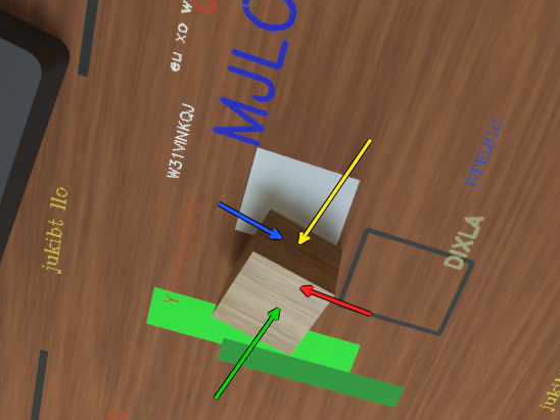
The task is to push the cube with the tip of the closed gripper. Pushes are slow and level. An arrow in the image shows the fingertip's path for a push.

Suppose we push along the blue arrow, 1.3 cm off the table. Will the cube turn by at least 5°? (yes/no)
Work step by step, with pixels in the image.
The push goes from (219, 204) to (279, 237).
In the image, it goes mostly right.
The center of mass is at (280, 280). Projected to the push's height, it's at (281, 276).
The push's line passes above the center of mass.
Pushing right, above the center of mass, turns it clockwise.
Answer: yes
